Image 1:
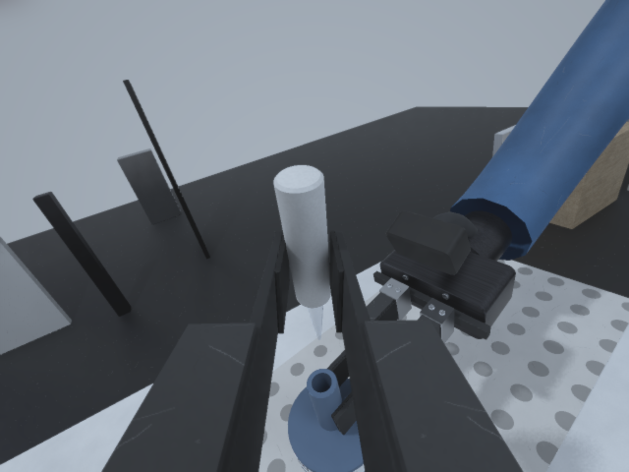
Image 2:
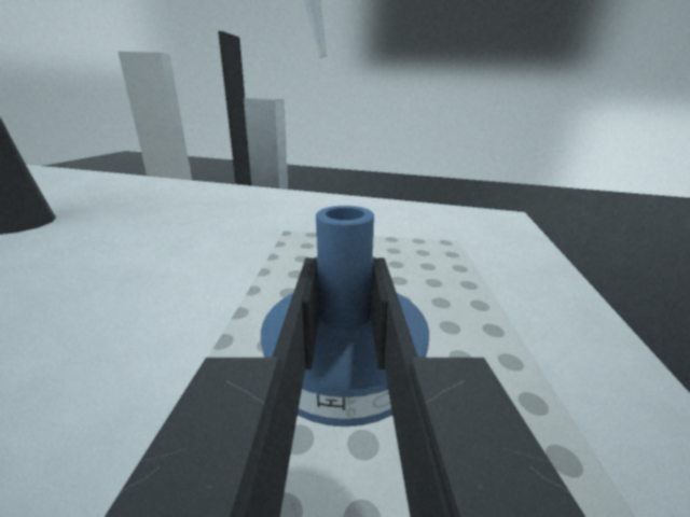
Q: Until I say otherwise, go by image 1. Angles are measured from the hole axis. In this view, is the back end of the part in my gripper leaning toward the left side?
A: No
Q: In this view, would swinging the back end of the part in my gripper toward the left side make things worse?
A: No
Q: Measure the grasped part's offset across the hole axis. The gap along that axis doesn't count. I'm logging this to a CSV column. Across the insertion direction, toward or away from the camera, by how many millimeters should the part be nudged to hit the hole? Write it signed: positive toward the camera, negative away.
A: -3.3
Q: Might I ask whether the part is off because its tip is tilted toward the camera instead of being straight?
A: No
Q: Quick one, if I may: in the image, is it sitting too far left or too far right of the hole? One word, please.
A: right
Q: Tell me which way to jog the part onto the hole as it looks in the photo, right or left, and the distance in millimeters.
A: Left, 5.3 millimeters
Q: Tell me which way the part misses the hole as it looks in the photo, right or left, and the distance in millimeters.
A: Right, 5.3 millimeters
